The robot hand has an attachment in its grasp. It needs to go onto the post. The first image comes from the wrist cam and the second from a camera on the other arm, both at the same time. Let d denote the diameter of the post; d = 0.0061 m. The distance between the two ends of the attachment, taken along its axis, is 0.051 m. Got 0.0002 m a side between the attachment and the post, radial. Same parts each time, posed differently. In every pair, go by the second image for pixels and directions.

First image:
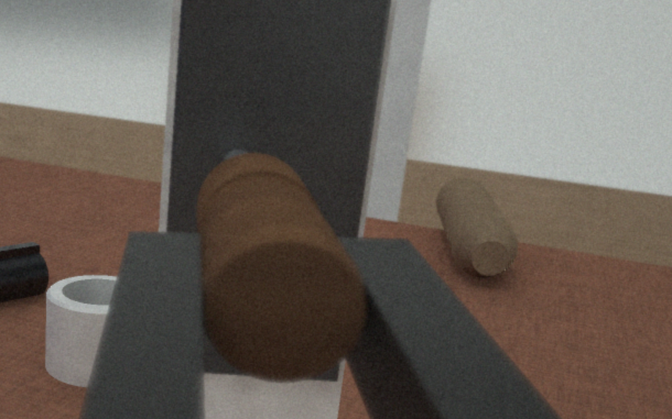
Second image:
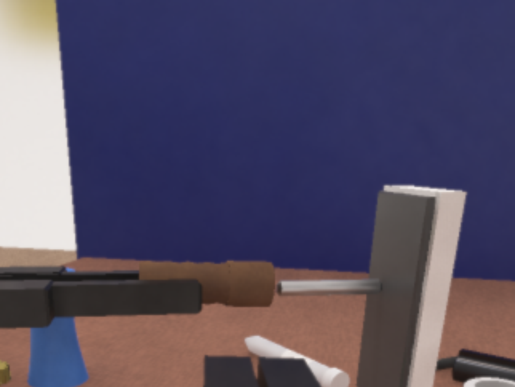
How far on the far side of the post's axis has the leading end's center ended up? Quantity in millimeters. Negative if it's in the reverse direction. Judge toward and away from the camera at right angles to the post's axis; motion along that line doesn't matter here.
-0.4
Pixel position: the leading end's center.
x=269, y=284

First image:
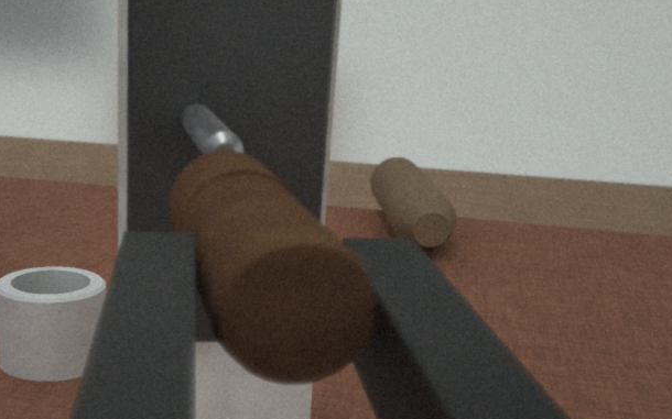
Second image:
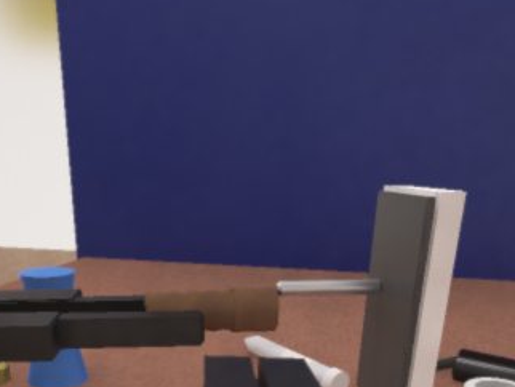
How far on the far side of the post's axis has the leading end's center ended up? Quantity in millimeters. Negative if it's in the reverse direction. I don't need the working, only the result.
1.9
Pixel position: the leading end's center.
x=273, y=309

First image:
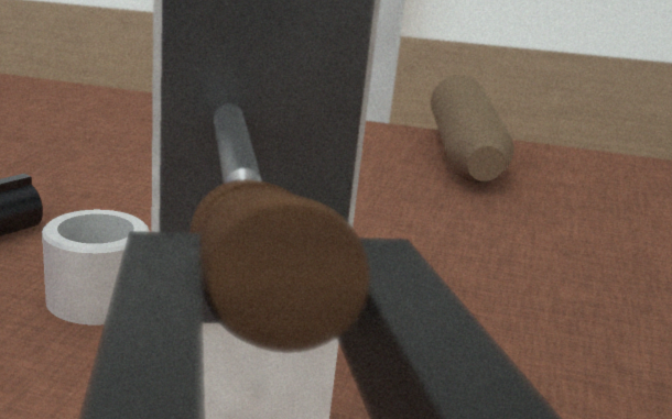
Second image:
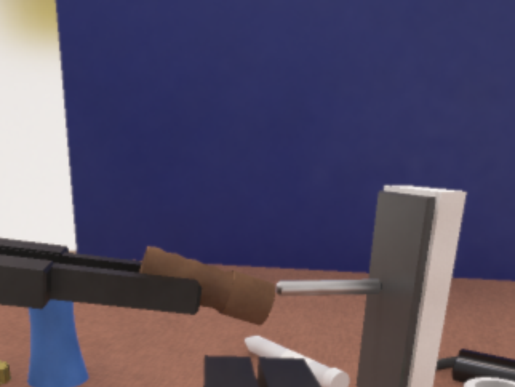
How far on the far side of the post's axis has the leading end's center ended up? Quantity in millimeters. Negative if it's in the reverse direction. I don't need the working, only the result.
1.2
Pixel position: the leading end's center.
x=266, y=304
